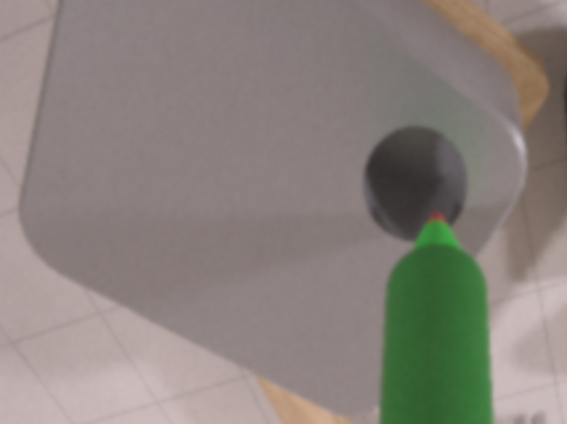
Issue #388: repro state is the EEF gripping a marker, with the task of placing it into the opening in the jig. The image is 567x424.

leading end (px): (436, 216)
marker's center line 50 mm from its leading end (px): (436, 389)
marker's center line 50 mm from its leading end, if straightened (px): (440, 380)
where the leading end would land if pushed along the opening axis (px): (436, 216)
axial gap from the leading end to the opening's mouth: 0 mm
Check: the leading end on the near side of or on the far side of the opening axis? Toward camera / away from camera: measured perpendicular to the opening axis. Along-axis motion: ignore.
far side
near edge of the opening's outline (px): (413, 125)
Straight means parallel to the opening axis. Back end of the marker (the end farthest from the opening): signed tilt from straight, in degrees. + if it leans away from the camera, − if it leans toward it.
2°
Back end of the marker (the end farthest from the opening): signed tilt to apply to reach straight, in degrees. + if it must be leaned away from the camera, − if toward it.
-2°
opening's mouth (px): (415, 187)
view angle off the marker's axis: 27°
